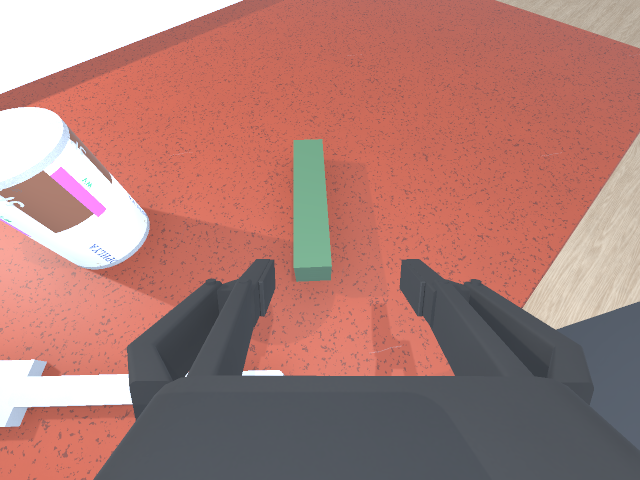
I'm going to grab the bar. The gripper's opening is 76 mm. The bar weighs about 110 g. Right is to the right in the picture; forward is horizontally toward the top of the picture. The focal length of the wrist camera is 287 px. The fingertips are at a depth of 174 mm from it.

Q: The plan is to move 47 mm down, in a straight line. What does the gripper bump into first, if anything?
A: Nothing

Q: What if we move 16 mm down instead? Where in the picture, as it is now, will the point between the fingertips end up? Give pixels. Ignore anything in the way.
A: [336, 283]
